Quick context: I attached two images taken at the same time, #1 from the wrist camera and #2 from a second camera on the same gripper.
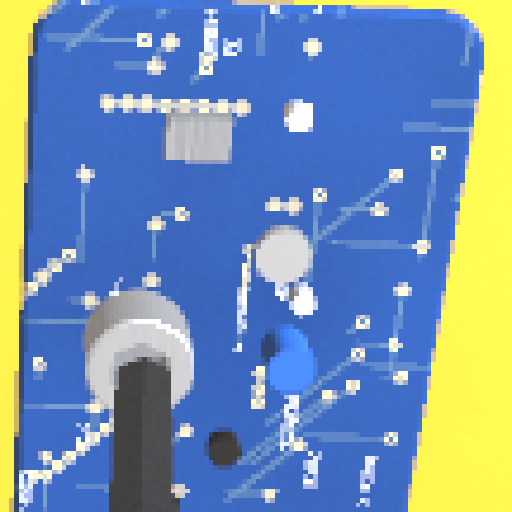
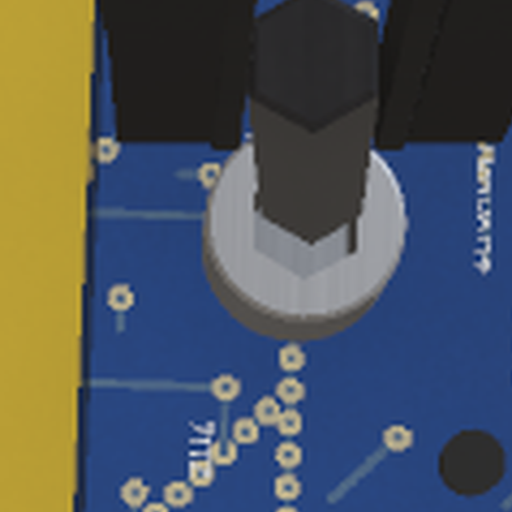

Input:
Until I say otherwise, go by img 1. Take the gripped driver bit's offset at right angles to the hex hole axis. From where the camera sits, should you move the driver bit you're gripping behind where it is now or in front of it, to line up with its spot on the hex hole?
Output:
Behind

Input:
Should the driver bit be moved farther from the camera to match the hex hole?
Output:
Yes

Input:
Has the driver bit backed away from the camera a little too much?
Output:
No

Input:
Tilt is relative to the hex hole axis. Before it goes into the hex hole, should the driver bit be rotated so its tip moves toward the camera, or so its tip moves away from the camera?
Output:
It should be rotated so its tip moves away from the camera.

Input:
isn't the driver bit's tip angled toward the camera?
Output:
yes

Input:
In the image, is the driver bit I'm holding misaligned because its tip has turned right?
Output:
Yes

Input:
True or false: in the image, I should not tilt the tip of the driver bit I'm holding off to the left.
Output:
False

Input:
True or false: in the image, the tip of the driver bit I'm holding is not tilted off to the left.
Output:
True
